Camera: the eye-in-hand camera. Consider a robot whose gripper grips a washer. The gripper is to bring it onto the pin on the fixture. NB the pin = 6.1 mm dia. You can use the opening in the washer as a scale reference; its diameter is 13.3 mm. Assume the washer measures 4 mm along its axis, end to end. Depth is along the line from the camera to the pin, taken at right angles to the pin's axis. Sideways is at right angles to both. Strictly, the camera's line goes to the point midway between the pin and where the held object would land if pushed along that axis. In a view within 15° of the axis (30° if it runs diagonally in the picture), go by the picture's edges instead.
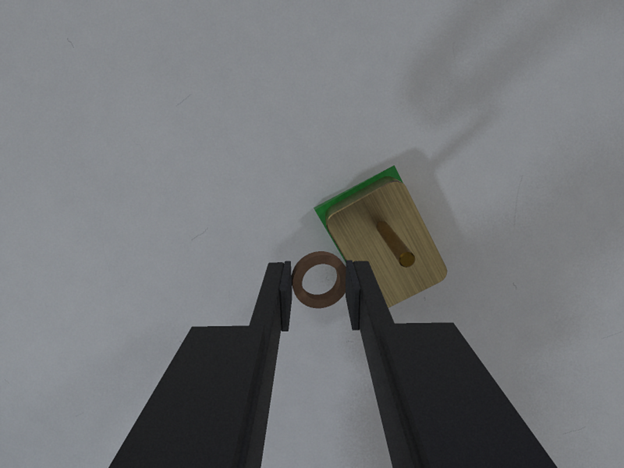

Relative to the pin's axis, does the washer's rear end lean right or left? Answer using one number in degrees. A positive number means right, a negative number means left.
11
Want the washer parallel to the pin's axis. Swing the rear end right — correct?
No
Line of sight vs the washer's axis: 27°
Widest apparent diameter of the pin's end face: 14 px
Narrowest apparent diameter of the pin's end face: 12 px
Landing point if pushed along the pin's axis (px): [318, 271]
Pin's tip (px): [407, 260]
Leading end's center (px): [318, 277]
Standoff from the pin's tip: 5.7 mm
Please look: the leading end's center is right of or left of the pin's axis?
Left
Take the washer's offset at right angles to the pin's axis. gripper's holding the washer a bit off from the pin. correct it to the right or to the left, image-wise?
to the right
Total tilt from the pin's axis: 11°
